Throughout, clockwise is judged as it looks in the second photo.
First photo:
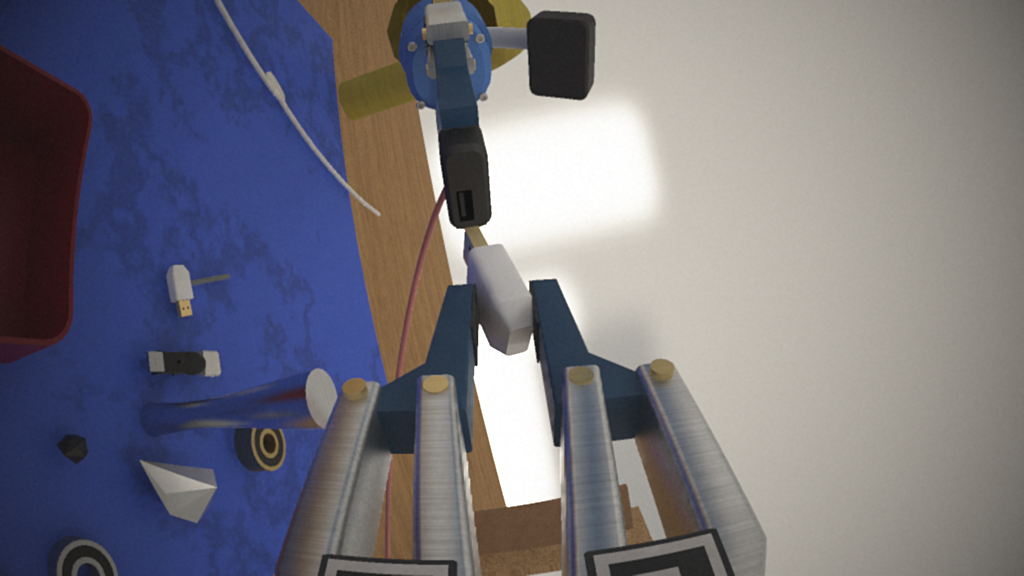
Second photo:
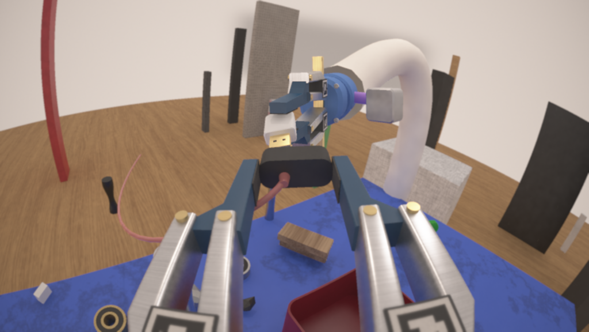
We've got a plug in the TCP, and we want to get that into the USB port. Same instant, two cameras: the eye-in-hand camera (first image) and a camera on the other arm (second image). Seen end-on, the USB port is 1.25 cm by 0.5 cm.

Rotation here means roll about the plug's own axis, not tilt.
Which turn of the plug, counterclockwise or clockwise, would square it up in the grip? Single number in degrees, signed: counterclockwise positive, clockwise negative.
-9
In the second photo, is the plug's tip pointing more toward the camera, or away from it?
Toward
